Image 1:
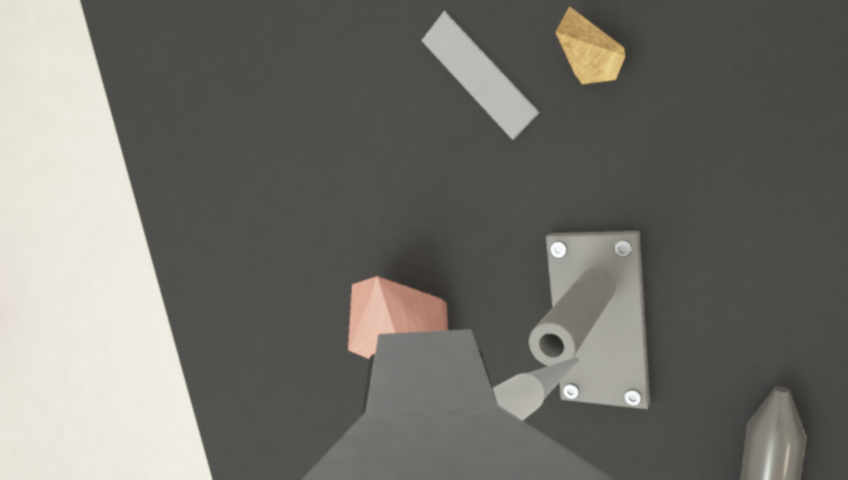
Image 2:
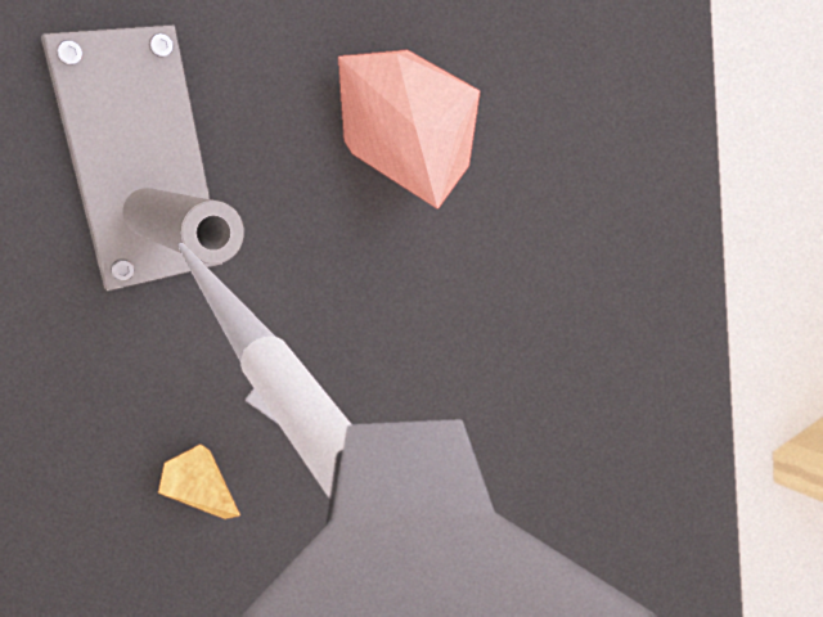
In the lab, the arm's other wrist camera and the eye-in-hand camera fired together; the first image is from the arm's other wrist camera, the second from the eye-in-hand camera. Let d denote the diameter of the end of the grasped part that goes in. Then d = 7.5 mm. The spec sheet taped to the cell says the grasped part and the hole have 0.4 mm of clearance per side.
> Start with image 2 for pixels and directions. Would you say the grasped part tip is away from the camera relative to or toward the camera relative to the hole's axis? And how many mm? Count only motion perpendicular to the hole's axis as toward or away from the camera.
toward, 9 mm
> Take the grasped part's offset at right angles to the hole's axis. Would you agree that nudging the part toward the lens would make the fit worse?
Yes
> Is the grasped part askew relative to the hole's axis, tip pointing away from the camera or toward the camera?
toward
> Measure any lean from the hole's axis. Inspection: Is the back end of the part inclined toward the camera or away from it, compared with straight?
The back end is inclined 6° away from the camera.
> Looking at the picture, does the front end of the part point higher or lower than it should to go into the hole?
higher
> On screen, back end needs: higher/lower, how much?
Higher, 14°
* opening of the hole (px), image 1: (551, 345)
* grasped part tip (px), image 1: (576, 359)
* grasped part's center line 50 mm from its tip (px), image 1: (527, 391)
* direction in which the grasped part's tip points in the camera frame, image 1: [0.44, 0.04, 0.89]
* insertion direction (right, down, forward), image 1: [0.46, -0.22, 0.86]
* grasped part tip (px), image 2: (181, 246)
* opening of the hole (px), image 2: (213, 232)
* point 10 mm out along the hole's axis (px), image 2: (227, 237)
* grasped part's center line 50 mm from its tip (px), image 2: (262, 355)
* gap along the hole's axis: 9 mm
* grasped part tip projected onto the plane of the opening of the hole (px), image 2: (170, 241)
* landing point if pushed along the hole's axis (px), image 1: (583, 347)
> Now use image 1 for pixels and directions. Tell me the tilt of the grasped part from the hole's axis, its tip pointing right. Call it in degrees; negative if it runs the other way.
0
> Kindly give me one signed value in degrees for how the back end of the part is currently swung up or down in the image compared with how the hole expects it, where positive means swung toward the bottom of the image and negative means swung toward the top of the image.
-15°
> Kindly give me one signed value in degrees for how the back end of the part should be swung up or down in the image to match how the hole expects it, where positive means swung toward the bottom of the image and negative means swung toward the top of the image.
+15°
